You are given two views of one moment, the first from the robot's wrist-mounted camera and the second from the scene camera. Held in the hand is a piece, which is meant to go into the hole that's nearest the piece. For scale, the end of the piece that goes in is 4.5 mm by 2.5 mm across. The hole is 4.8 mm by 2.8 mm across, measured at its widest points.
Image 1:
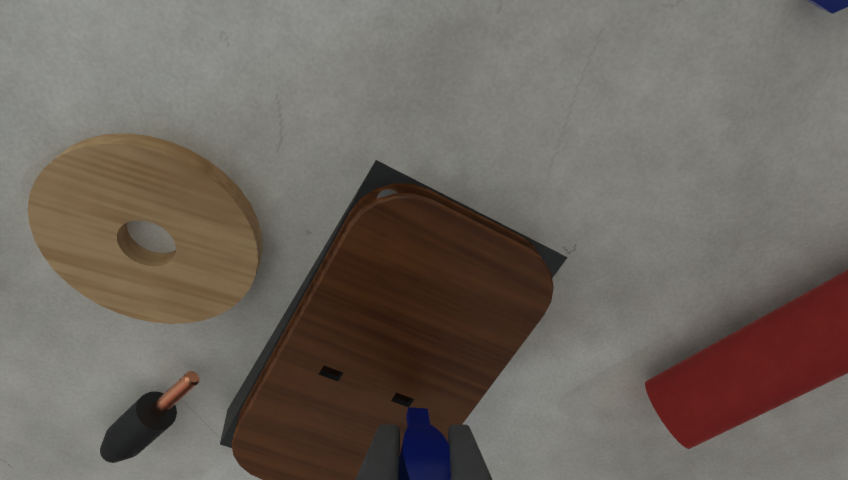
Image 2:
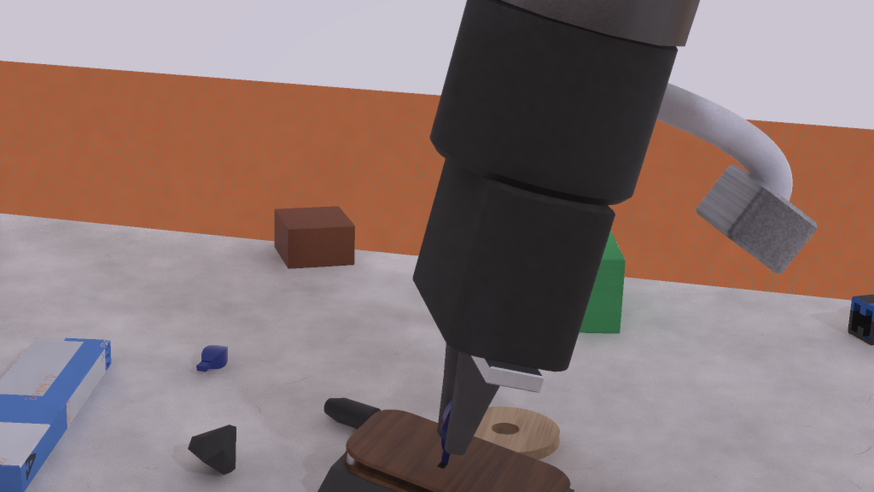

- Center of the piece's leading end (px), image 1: [416, 411]

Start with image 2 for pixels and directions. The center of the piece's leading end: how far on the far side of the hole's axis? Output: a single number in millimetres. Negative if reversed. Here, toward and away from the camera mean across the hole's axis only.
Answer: -3.0

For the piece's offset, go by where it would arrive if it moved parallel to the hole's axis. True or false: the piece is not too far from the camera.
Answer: True

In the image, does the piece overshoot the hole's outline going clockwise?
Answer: No.
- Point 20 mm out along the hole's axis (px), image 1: [409, 469]
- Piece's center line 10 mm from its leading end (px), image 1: [421, 445]

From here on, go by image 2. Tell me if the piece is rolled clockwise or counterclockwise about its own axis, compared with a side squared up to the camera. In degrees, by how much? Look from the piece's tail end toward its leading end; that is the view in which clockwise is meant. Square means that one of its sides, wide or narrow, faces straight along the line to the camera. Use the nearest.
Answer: Hard to tell from this view: probably between 21 deg clockwise and 18 deg counterclockwise. I'd look again from closer, or from another side.

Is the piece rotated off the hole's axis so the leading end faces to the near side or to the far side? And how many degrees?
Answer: 0 deg

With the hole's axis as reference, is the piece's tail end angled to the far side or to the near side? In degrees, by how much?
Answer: 0 deg
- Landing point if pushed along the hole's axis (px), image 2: [442, 469]
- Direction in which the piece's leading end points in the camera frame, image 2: [-0.21, 0.91, 0.35]
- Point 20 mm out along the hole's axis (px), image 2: [453, 418]
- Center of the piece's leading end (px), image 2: [444, 461]
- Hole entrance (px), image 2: [442, 465]
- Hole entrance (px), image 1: [402, 400]
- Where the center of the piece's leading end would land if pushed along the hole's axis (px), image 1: [415, 400]

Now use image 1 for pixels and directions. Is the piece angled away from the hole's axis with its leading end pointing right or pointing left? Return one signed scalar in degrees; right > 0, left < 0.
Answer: 0
